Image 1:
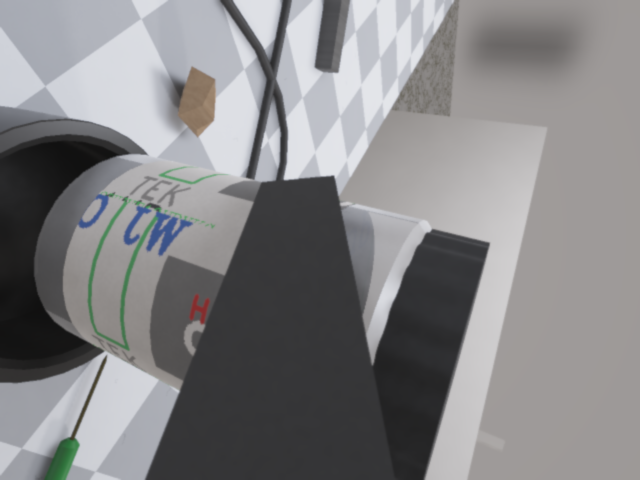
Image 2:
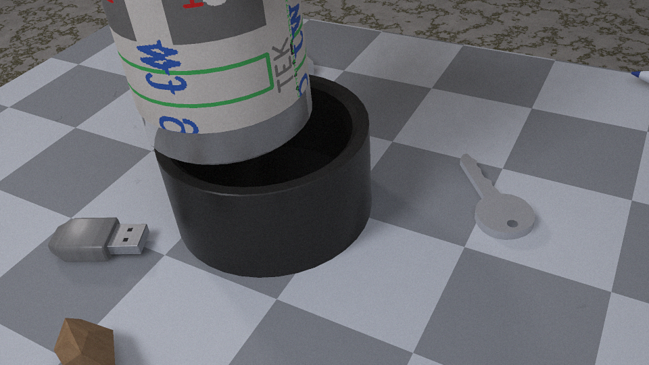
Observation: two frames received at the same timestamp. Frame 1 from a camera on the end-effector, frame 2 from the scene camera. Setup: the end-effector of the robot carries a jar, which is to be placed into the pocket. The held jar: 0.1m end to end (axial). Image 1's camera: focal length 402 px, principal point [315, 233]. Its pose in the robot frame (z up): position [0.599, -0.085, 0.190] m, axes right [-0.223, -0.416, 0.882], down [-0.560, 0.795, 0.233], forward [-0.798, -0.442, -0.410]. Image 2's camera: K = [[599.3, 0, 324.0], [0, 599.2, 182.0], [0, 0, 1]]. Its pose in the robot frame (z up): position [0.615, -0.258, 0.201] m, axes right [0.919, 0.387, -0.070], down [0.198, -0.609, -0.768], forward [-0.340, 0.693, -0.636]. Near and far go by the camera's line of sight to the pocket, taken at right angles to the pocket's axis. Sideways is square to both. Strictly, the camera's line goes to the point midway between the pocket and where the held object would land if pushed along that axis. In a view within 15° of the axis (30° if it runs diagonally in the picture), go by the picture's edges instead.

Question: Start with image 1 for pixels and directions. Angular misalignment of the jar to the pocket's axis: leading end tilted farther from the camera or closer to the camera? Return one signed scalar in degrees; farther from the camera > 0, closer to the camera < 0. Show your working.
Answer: Leading end at [128, 245]
50 mm back along its center line: [260, 294]
If it were straight, that would be at [260, 292]
The difference has a component of 1.3 px farther from the camera
At about 1.86 px/mm, that's 1.3 / 1.86 = 0.7 mm
Its back end leans asin(0.7 / 50) = 1° that way, so its leading end points closer to the camera
Final answer: -1
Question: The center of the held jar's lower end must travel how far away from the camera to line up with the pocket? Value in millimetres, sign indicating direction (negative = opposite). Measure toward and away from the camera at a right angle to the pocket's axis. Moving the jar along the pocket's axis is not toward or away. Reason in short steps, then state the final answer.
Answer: Image 1: leading end at [128, 245], pocket at [76, 253]
Image 2: leading end at [230, 117], pocket at [261, 125]
Let g be the gap along the axis, d the offset away from image 1's camera, and s the offset downward in image 1
s ≈ -7.6 mm
In image 1 it looks 11.5 mm out along the axis: 0.61 g + 0.79 d + 0.04 s = 11.5
In image 2 it looks -10.4 mm across the axis (right is positive): -0.95 d + 0.3 s = -10.4
Solving: g = 8.3 mm, d = 8.5 mm
Final answer: -8.5
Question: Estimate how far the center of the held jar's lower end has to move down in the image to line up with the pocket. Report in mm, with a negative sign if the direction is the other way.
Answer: 7.6
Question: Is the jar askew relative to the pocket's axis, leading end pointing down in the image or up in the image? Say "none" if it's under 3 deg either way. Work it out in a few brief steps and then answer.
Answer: Leading end at [128, 245]
50 mm back along its center line: [260, 294]
If it were straight, that would be at [260, 292]
The difference has a component of 1.4 px down in the image
At about 3.88 px/mm, that's 1.4 / 3.88 = 0.4 mm
Its back end leans asin(0.4 / 50) = 0° that way
Final answer: none
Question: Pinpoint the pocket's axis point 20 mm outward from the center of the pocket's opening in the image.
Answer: [122, 272]
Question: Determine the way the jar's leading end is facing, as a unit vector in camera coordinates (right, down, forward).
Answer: [-0.88, -0.24, 0.40]
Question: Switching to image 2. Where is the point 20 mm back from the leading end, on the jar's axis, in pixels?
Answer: [218, 66]
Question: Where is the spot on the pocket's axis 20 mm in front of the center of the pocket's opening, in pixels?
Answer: [253, 76]
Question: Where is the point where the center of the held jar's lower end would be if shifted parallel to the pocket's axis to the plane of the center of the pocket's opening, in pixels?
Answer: [233, 136]
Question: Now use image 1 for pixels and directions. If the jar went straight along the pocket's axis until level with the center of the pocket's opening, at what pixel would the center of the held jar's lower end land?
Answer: [110, 239]
